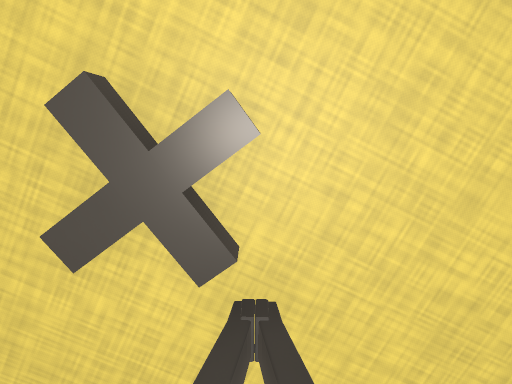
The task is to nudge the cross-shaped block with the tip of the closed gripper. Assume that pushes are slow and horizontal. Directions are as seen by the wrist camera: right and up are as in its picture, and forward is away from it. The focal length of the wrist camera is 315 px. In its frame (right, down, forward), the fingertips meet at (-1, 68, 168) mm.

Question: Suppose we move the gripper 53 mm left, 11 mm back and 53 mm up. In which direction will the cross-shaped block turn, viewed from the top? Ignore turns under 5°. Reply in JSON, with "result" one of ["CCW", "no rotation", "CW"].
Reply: {"result": "CW"}

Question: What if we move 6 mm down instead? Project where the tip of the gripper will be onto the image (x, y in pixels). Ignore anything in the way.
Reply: (254, 330)

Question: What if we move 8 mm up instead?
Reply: (254, 304)
